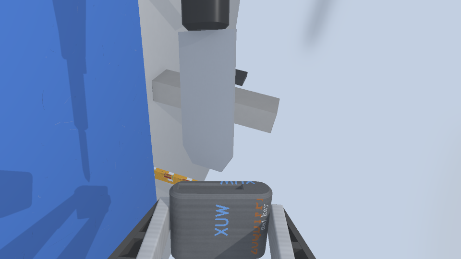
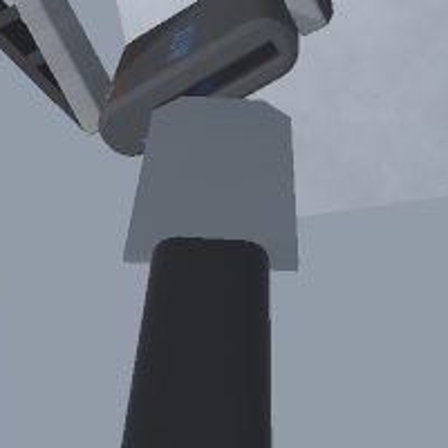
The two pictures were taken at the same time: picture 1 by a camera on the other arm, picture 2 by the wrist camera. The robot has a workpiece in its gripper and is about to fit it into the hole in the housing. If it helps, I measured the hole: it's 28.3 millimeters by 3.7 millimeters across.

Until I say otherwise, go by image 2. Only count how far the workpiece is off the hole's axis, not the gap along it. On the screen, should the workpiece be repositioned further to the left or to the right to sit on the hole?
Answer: It should be repositioned further to the left.
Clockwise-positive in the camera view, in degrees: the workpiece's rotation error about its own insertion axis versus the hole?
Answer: 36°
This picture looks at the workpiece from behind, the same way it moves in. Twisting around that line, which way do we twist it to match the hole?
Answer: Counterclockwise.
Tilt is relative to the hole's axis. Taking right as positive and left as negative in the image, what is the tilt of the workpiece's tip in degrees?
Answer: -2°
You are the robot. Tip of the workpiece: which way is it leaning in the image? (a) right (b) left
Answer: b
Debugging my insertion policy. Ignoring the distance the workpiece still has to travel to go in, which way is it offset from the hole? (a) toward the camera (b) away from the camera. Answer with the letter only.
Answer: a
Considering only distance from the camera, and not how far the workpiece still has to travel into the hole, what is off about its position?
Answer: It is too close to the camera
